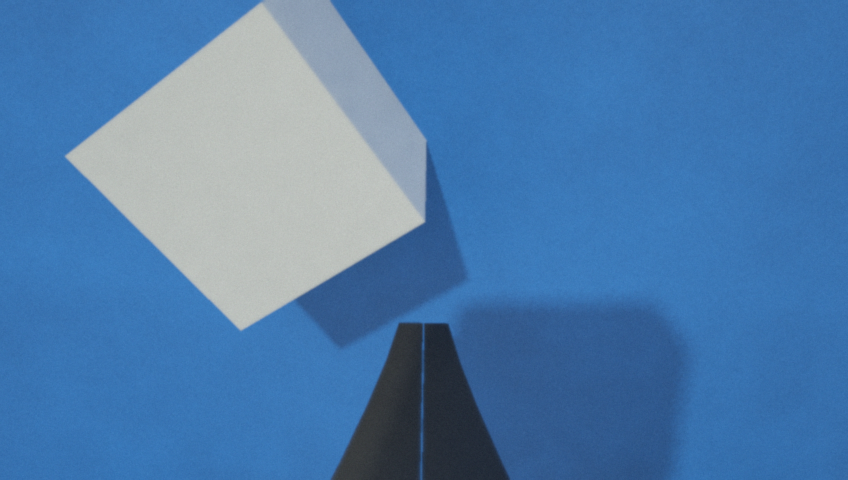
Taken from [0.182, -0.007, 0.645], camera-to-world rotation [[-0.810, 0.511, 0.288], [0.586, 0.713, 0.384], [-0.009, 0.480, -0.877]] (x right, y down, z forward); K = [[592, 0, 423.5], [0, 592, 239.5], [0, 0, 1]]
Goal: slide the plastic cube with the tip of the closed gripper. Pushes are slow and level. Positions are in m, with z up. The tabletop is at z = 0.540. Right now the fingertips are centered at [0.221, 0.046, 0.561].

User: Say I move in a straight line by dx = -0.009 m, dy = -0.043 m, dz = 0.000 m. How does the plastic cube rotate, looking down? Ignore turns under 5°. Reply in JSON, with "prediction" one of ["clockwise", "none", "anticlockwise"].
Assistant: {"prediction": "anticlockwise"}

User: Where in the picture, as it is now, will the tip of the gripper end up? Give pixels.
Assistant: [297, 112]

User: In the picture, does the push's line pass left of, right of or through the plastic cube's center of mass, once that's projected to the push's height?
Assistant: Right of it
